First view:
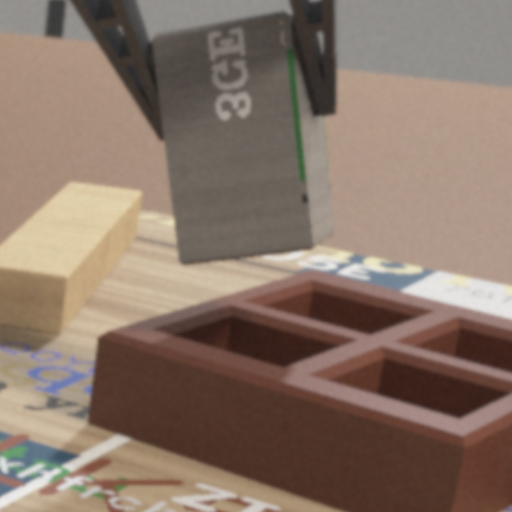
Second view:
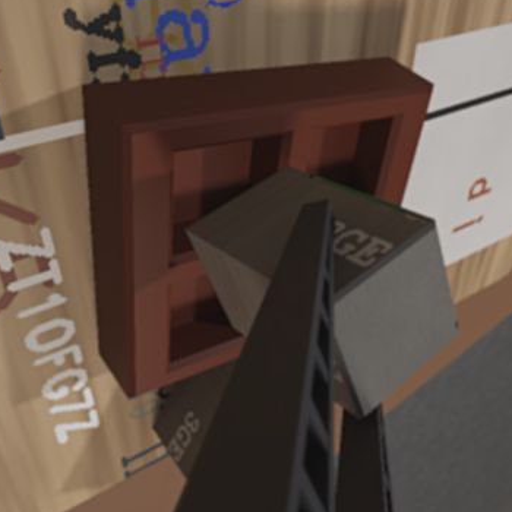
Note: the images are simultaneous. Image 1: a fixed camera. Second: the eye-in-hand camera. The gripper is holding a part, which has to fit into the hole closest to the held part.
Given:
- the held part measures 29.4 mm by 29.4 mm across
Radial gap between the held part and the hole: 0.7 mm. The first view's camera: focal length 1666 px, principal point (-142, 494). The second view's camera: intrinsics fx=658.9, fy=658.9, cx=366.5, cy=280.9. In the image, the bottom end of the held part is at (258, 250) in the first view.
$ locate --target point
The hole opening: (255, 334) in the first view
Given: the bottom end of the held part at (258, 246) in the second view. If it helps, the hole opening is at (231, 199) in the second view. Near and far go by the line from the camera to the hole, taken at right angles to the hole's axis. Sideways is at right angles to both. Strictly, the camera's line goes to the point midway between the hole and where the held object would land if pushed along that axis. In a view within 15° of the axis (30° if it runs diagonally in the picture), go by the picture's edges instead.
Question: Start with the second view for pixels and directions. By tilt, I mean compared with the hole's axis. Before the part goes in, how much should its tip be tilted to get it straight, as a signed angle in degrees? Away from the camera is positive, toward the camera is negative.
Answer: -13.3°

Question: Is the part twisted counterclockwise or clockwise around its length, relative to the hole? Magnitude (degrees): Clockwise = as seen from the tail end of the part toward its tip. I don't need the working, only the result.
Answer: 19.1° counterclockwise

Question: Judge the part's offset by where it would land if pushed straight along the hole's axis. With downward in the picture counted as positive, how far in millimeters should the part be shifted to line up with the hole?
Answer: -4 mm

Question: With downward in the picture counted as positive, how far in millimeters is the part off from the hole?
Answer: +4 mm

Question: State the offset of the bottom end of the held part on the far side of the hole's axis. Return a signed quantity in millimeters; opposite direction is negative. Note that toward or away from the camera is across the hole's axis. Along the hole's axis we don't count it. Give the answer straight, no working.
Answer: -3
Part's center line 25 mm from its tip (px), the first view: (246, 139)
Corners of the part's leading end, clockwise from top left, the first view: (184, 265), (211, 250), (330, 236), (310, 250)
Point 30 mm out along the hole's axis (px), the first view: (275, 207)
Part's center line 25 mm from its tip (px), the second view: (319, 279)
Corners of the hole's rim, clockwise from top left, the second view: (178, 156), (286, 137), (273, 233), (175, 260)
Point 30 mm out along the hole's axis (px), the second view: (296, 262)
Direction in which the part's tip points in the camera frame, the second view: [-0.65, -0.33, 0.69]
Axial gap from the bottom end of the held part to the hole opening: 21 mm
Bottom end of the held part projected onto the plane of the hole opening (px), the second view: (214, 203)
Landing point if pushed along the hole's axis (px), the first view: (244, 338)

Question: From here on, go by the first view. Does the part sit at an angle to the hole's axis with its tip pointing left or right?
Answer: Right

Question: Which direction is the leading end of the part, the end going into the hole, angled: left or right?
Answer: right
